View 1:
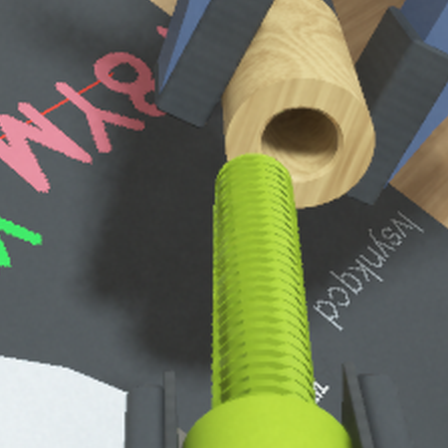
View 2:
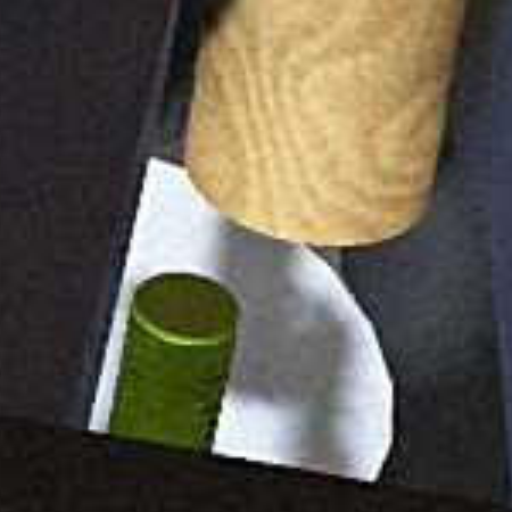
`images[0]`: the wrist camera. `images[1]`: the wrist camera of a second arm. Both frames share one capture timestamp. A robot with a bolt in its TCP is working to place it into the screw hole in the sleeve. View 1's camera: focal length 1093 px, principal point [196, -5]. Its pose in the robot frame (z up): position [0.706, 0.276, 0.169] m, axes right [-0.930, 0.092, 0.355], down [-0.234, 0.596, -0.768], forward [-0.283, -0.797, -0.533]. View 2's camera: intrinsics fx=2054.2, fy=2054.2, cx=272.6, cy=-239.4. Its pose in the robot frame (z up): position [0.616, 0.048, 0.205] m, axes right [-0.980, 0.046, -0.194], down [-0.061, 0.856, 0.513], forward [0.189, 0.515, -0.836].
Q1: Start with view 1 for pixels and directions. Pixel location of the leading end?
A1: [253, 185]
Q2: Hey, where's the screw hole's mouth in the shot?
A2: [300, 144]
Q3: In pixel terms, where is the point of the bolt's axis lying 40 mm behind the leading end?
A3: [265, 421]
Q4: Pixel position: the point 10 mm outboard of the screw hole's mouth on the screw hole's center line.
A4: [307, 183]
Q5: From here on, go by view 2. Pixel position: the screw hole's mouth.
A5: [307, 171]
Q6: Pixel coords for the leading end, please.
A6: [187, 303]
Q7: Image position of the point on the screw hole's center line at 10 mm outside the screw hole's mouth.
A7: [289, 270]
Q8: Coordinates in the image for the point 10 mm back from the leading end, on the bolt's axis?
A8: [168, 394]
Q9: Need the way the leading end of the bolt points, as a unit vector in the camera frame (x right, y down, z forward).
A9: [0.18, -0.91, -0.38]
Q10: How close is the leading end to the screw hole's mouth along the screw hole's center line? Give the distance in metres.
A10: 0.0155 m
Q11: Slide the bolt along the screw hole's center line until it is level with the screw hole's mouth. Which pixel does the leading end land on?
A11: [211, 152]
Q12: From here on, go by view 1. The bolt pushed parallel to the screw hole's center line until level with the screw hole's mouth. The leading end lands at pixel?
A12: [246, 124]
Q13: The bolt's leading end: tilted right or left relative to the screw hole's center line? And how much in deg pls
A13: right, 2°
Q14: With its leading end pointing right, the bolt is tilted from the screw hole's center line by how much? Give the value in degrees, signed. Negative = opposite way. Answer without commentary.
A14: 2
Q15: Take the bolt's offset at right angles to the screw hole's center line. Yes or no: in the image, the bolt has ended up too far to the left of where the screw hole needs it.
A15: Yes
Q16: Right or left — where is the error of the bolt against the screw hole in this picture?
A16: Left
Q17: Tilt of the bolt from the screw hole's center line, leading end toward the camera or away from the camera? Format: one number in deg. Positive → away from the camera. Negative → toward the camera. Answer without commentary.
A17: 0
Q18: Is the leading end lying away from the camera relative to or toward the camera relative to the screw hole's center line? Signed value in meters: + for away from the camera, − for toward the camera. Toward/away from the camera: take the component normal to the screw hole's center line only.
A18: -0.0045
